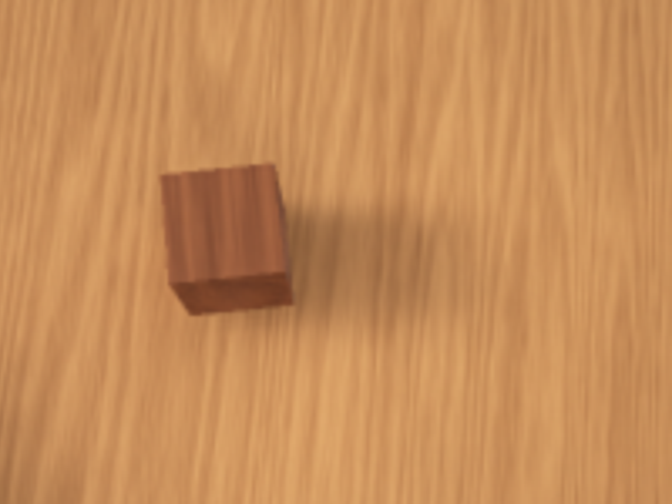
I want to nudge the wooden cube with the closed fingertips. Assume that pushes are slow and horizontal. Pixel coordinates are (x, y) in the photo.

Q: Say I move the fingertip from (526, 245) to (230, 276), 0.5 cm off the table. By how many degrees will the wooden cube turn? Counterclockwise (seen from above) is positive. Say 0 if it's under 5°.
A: -43

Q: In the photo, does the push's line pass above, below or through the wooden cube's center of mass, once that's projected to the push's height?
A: Below it

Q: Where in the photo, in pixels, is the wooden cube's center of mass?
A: (230, 242)

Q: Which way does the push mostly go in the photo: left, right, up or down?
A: left
